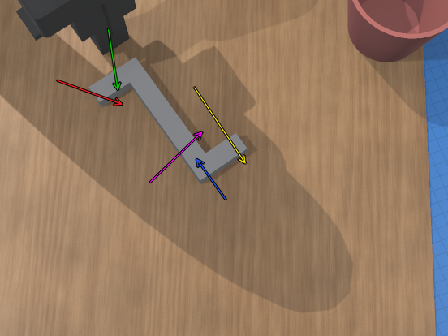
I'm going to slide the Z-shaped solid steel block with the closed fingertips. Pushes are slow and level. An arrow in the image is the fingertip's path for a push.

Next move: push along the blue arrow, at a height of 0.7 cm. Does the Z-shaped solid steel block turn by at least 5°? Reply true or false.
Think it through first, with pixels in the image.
The push goes from (225, 199) to (196, 159).
In the image, it goes mostly up.
The center of mass is at (167, 119).
The push's line passes through the center of mass.
Pushing up, through the center of mass, slides it with almost no turn.
Answer: false
